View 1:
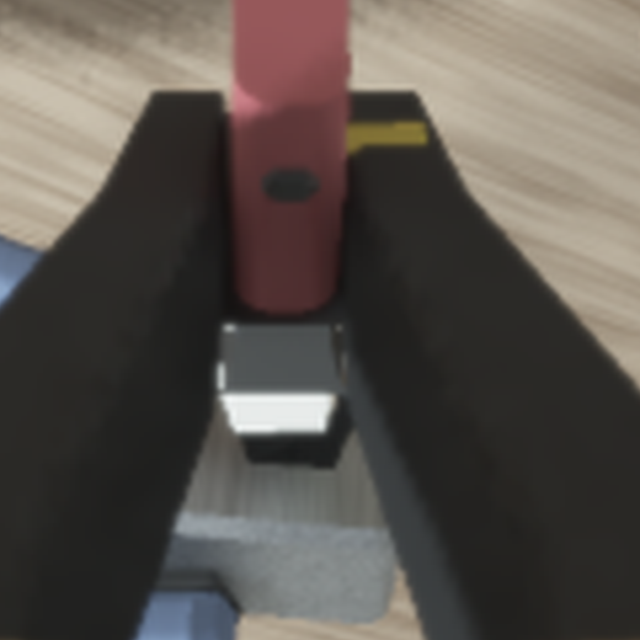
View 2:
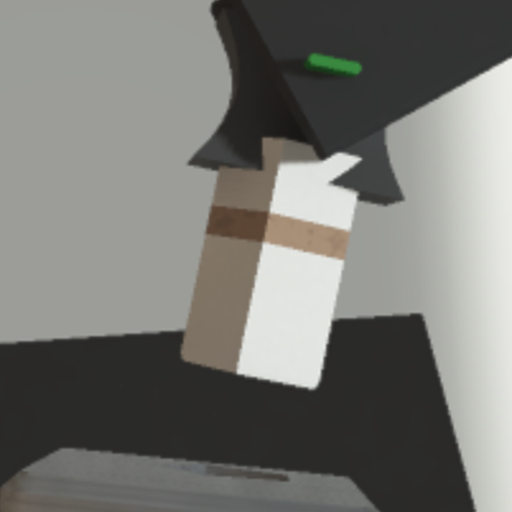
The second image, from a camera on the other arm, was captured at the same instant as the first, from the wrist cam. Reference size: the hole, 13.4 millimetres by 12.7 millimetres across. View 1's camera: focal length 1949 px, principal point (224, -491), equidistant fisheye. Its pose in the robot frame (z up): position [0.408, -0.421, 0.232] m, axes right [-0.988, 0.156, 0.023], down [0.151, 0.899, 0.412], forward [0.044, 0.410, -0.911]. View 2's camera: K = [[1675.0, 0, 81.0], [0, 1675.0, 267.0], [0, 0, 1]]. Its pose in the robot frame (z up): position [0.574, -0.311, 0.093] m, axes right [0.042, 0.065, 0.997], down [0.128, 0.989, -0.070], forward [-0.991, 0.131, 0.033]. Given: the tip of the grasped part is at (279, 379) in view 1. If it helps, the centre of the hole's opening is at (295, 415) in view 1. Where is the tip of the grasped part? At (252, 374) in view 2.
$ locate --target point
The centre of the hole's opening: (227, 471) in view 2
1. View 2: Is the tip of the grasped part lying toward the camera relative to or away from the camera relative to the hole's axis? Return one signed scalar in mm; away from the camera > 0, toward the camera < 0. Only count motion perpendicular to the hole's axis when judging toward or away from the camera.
-2
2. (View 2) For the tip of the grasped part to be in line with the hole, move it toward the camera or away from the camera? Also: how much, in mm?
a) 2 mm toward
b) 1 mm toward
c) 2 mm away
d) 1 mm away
c
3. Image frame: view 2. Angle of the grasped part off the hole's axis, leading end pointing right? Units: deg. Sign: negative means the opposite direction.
-6
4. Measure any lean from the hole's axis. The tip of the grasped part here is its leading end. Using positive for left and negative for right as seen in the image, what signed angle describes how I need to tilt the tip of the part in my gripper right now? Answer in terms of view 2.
-6°
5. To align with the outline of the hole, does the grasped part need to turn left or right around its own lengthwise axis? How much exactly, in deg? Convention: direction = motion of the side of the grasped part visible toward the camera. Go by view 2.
6 degrees left
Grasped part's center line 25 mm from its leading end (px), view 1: (283, 256)
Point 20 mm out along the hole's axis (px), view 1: (305, 307)
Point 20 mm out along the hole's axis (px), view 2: (247, 259)
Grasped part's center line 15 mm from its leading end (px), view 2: (284, 216)
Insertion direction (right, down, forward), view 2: [-0.10, 0.99, -0.04]
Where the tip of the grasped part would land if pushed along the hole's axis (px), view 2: (243, 474)
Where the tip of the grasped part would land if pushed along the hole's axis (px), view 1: (275, 426)
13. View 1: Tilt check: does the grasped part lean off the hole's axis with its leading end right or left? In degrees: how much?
1 degree right
